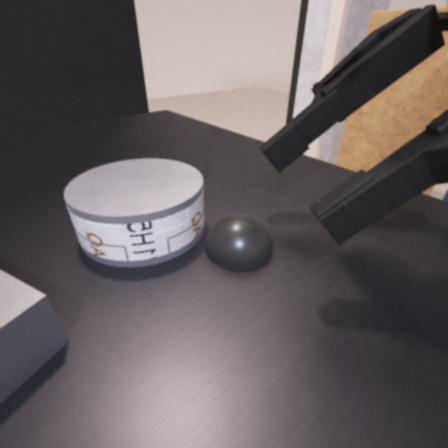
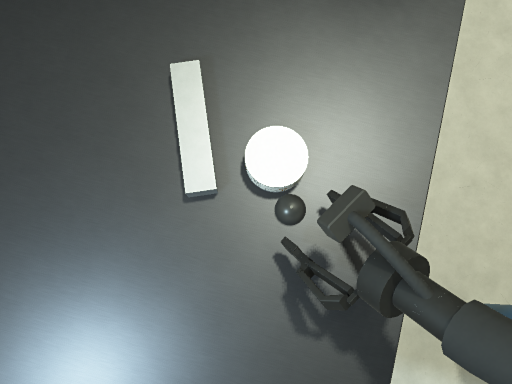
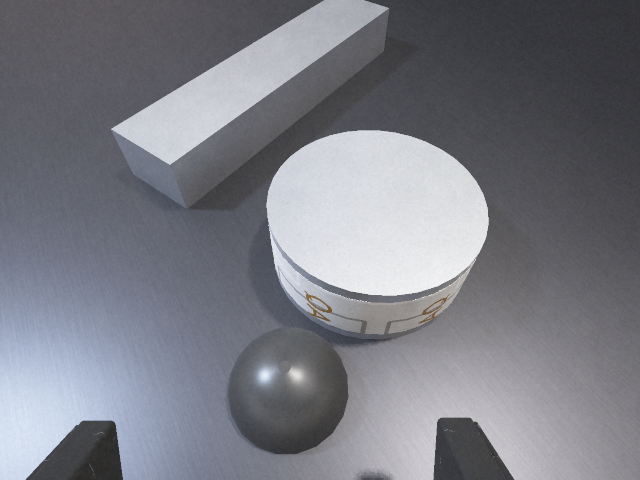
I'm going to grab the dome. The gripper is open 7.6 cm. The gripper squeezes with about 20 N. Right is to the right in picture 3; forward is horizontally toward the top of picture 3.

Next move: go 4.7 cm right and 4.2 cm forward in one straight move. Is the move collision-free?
Yes
